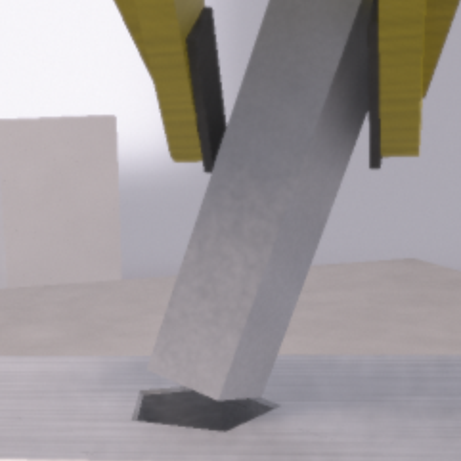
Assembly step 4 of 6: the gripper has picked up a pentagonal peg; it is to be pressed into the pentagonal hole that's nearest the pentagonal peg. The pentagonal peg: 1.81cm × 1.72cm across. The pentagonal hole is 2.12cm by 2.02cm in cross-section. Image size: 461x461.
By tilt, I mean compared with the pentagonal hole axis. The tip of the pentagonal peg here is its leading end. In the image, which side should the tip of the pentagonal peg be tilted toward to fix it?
Right
